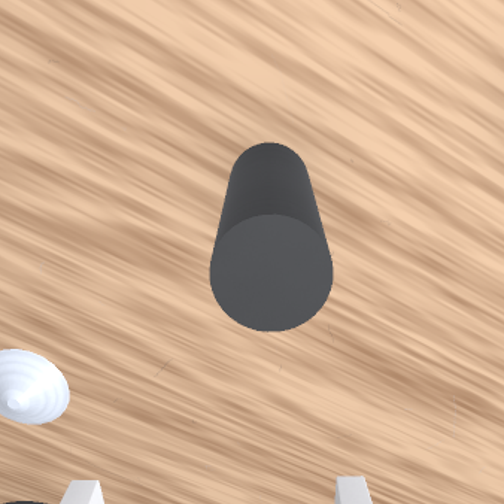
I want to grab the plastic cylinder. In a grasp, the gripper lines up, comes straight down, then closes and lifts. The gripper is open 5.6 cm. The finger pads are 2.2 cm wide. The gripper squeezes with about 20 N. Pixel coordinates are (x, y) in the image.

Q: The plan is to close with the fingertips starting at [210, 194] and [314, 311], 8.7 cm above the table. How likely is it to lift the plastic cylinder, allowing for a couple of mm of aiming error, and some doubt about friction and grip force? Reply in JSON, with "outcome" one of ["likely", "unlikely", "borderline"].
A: {"outcome": "likely"}
